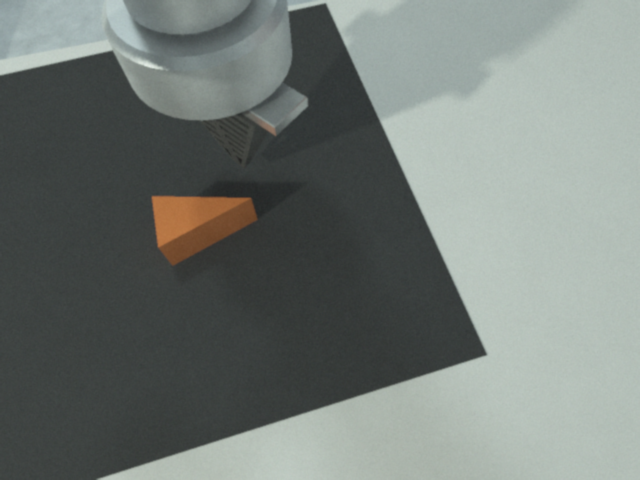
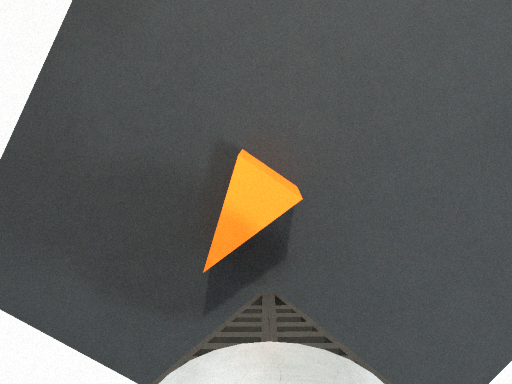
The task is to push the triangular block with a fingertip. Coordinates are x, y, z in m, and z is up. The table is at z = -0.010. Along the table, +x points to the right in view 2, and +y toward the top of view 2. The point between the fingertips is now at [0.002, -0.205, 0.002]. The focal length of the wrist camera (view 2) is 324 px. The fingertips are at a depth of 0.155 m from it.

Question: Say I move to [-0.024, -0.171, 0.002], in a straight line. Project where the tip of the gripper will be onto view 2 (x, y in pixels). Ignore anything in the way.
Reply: [212, 230]

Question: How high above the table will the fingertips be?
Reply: 0.012 m

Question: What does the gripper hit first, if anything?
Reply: The triangular block

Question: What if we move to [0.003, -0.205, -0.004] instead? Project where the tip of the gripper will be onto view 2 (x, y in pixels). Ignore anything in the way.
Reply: [270, 290]

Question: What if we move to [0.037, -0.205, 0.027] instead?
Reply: [356, 332]
